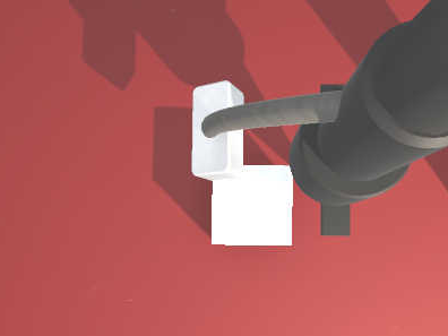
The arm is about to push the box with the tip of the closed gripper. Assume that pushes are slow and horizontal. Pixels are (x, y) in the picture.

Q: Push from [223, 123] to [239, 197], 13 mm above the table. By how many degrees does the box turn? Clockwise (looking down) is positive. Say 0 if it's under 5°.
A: -11
